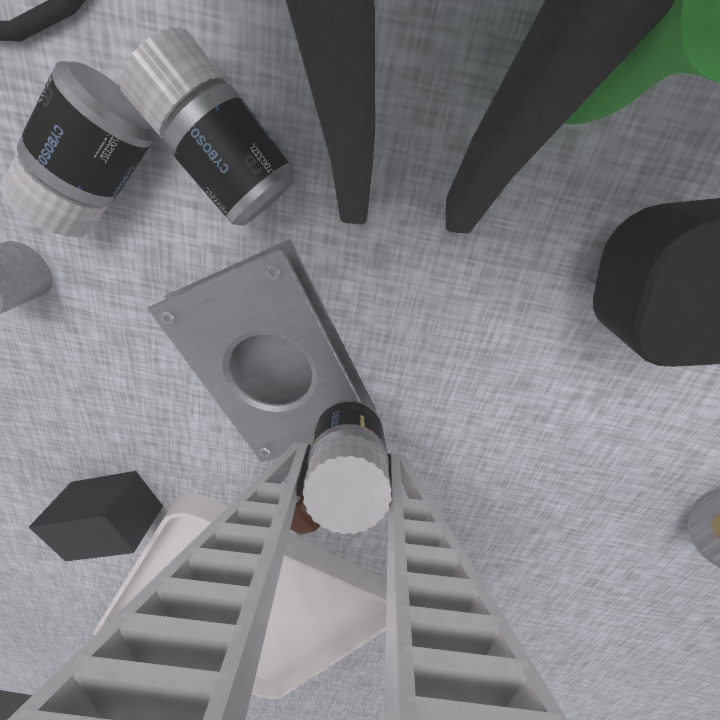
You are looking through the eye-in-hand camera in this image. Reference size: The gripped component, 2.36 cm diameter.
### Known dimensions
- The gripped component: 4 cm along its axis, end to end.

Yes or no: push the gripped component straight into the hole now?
No. Swing the gripped component's rear end 17° away from the camera, pivoting on its leading end. Move the gripped component 33.0 mm left and 5.8 mm towards the camera. Then slide it straight in.
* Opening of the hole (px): [269, 373]
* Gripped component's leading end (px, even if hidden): [349, 429]
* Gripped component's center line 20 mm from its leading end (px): [348, 456]
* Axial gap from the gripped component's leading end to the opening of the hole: 10.0 mm
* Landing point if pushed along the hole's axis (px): [351, 411]
